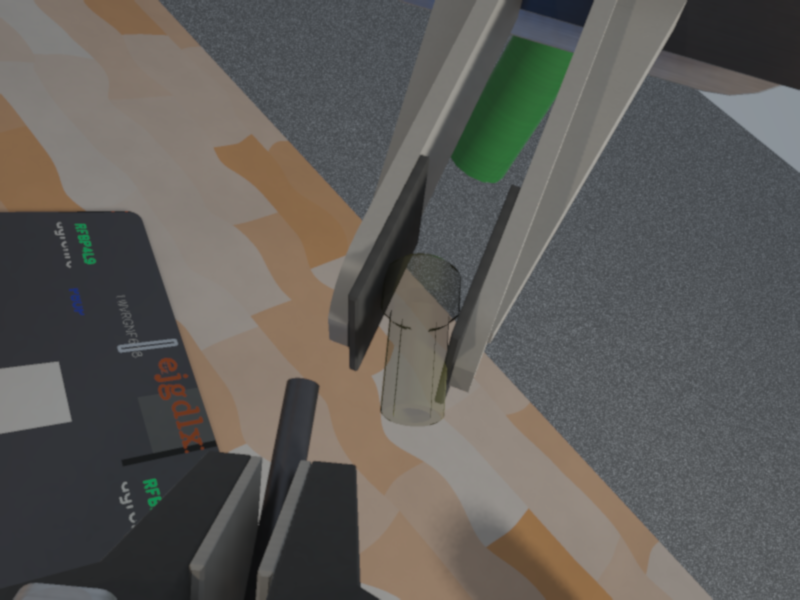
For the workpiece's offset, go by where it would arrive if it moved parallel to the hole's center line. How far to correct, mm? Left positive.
-14.6 mm

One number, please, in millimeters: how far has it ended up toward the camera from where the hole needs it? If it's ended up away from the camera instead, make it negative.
+6.8 mm

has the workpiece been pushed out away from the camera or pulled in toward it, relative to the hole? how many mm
pulled in toward the camera, 6.8 mm

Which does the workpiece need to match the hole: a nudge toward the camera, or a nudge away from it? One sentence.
It needs a nudge away from the camera.
